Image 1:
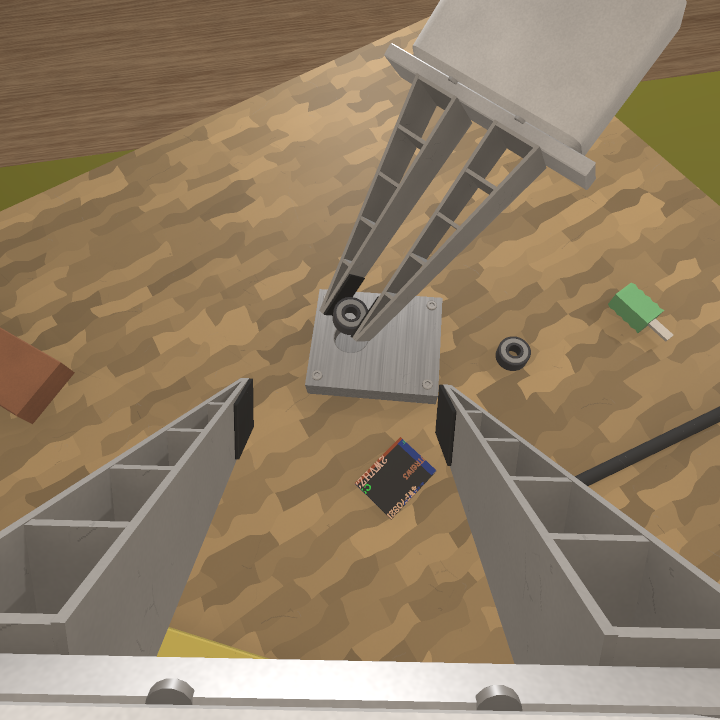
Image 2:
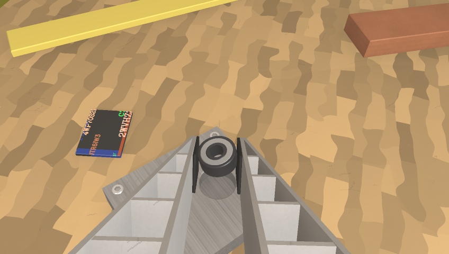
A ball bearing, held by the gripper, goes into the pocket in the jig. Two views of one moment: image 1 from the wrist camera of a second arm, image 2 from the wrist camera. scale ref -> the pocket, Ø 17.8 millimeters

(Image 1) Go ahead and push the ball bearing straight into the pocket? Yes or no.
No. Tilt the ball bearing's rear end 7 degrees left and 7 degrees to the far side, pivoting on its lower end. Then guide it straight in.
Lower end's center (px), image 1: (349, 318)
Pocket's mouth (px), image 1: (351, 336)
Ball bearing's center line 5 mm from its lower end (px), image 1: (350, 315)
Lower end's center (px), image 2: (219, 160)
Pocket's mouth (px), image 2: (217, 182)
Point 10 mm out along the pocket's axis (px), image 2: (218, 170)
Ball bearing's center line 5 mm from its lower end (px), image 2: (217, 154)
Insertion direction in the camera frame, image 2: [-0.04, 0.65, 0.76]
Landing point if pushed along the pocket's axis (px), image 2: (218, 182)
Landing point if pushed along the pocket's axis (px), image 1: (351, 336)
